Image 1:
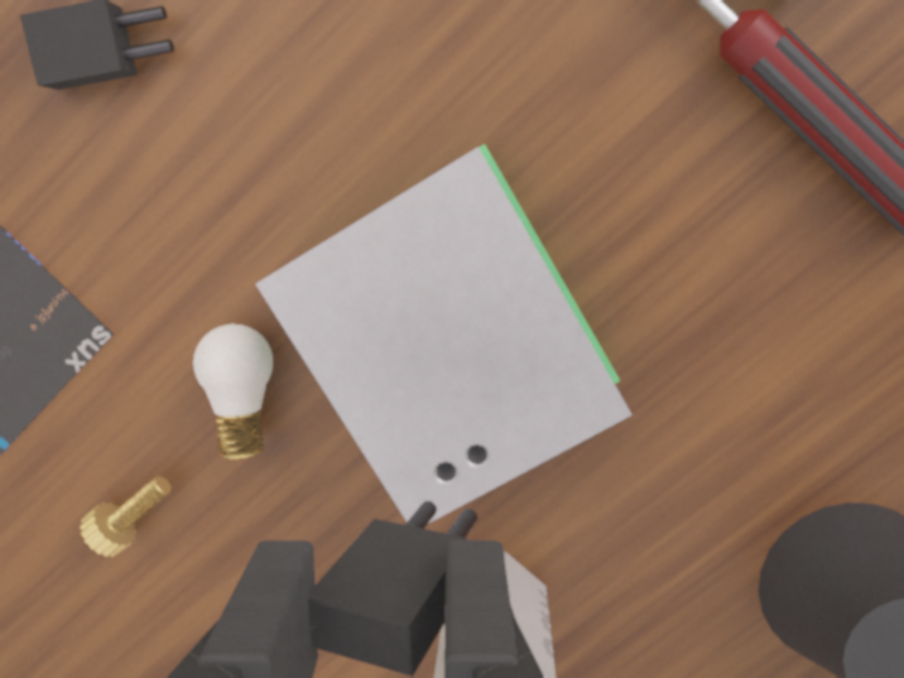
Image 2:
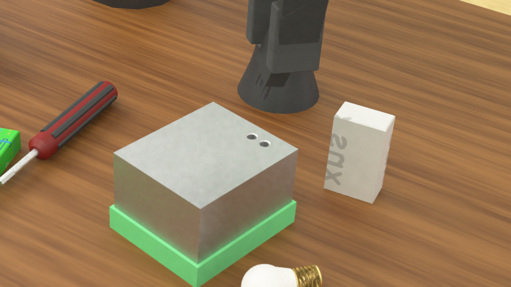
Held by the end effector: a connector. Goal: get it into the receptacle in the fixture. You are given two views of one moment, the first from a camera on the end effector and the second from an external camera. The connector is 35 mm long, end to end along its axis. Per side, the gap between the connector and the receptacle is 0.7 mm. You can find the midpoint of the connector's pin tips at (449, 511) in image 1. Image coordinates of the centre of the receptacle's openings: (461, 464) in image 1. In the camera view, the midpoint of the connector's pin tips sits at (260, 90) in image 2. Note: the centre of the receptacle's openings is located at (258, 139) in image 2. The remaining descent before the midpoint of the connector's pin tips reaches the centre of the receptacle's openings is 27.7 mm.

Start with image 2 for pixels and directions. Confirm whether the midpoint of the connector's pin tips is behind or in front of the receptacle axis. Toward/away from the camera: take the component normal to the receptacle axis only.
in front
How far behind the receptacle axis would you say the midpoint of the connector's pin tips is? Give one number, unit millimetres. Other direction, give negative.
-1.2
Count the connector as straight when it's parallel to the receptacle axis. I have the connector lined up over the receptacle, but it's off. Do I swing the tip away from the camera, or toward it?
Toward the camera.
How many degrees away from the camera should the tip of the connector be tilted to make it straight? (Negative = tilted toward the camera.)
-14.9°
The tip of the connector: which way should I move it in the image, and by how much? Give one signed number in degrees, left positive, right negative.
-14.3°
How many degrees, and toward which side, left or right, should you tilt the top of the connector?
14.3 degrees, left
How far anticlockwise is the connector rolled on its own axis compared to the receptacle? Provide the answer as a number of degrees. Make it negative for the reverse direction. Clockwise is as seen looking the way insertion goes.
-30.9
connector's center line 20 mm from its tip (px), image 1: (401, 576)
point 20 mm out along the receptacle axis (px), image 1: (456, 501)
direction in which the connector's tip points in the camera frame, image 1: [0.38, -0.32, 0.87]
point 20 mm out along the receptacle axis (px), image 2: (261, 103)
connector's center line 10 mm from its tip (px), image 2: (267, 75)
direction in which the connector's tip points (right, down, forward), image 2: [-0.30, 0.60, 0.74]
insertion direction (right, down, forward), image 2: [-0.07, 0.82, 0.57]
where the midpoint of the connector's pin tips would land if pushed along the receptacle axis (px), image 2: (256, 141)
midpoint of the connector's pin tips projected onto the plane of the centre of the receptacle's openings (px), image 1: (457, 458)
